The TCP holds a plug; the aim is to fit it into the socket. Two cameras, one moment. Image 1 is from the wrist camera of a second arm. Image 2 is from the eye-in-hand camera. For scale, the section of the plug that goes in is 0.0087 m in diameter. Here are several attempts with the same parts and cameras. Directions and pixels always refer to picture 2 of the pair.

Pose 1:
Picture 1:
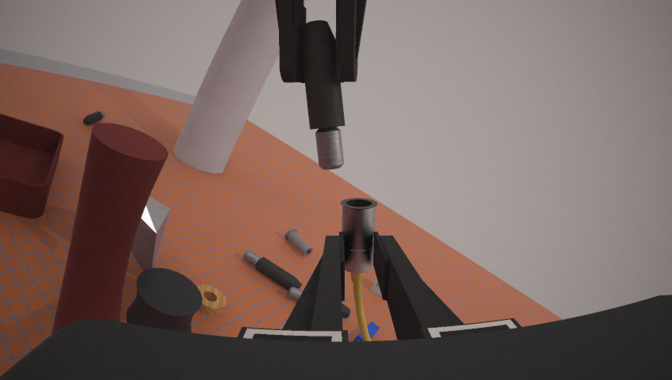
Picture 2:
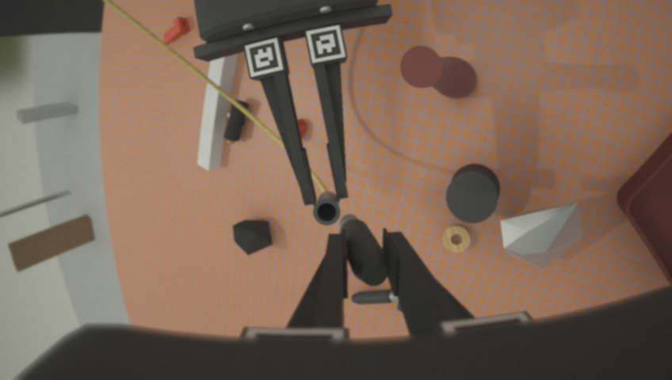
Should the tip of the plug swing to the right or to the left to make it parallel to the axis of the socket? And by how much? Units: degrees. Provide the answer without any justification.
Right, 7°
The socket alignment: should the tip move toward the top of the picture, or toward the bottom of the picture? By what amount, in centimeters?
Up, 0.2 cm
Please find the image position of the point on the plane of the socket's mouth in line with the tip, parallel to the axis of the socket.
(348, 216)

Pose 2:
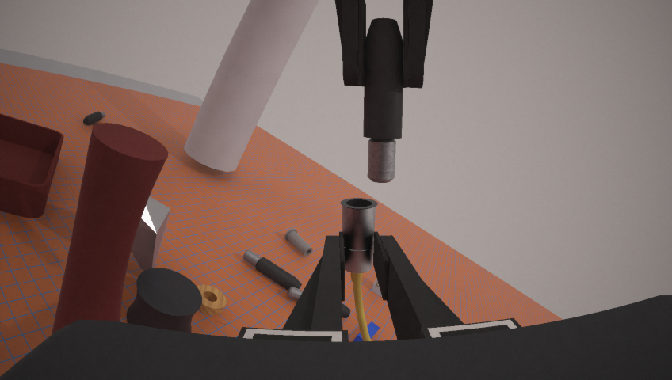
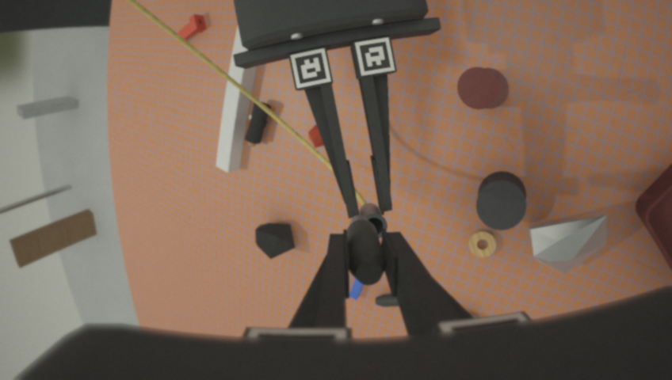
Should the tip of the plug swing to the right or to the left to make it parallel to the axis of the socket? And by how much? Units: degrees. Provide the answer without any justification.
0°
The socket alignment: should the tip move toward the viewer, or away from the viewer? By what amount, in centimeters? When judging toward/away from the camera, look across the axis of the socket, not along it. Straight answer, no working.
Away, 0.6 cm
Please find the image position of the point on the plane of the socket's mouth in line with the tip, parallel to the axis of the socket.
(358, 218)

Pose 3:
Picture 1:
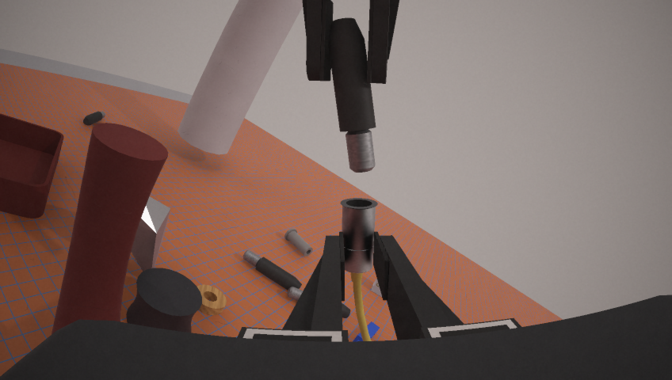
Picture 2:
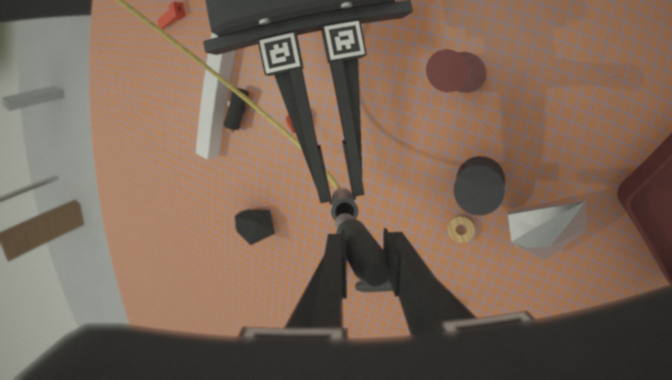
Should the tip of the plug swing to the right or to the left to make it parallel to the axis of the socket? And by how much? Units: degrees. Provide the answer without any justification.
Right, 8°
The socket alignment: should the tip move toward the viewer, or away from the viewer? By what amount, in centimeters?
Toward, 0.1 cm
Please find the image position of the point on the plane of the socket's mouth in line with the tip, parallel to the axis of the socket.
(342, 214)

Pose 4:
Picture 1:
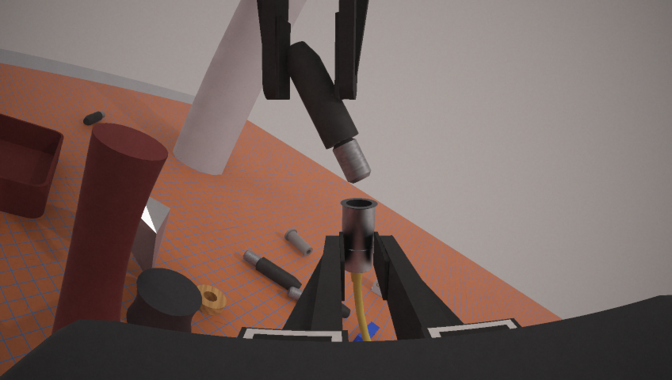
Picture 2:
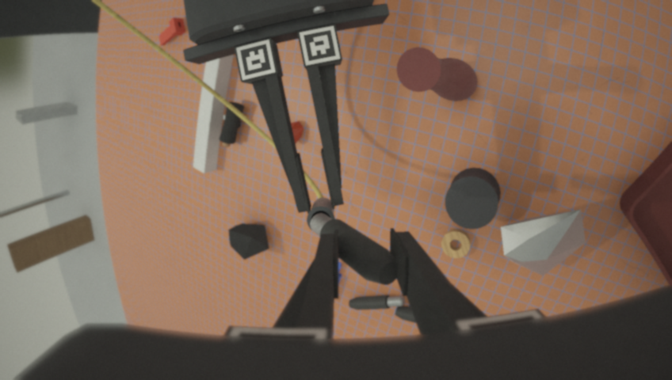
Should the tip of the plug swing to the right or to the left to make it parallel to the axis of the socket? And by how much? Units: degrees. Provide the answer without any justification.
Right, 28°
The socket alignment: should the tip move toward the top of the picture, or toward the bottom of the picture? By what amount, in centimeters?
Down, 0.1 cm
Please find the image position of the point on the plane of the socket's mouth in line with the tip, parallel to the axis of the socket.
(319, 217)

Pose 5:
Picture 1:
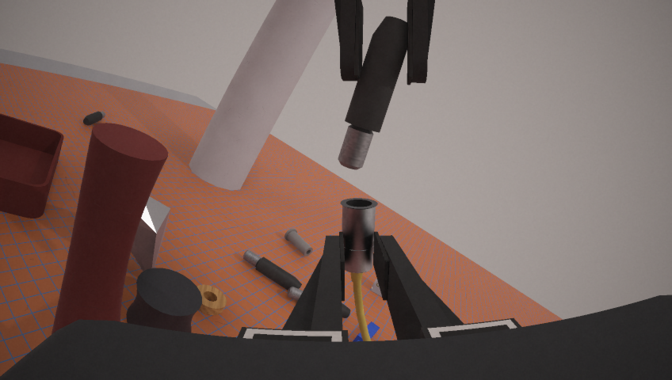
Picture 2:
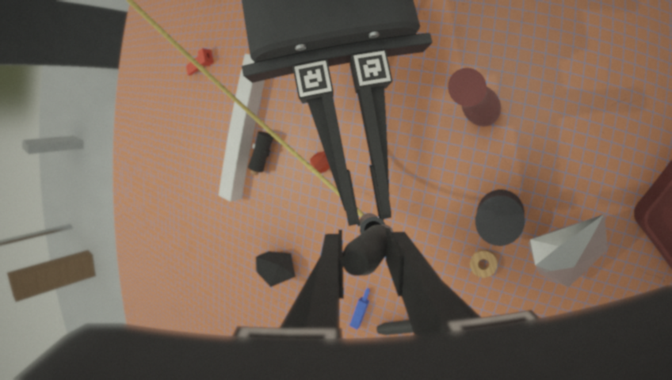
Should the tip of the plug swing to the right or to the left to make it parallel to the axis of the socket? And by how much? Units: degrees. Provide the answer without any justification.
Left, 17°
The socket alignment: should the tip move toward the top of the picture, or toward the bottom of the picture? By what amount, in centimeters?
0.0 cm
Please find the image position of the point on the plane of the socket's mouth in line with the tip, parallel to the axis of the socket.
(381, 229)
